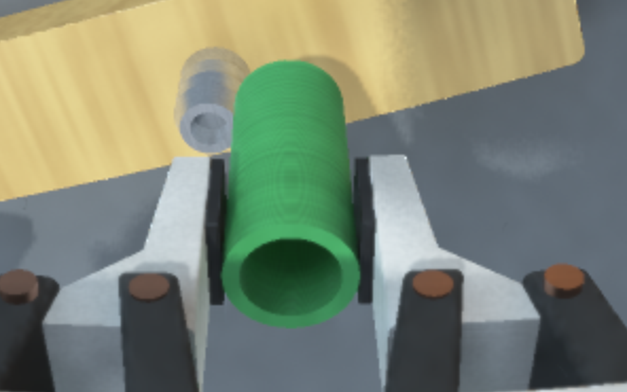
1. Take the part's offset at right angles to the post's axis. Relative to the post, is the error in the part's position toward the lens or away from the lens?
Toward the lens
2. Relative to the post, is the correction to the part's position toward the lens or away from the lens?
Away from the lens
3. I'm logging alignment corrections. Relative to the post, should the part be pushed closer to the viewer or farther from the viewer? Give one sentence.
It should be pushed farther from the viewer.
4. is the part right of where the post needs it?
yes
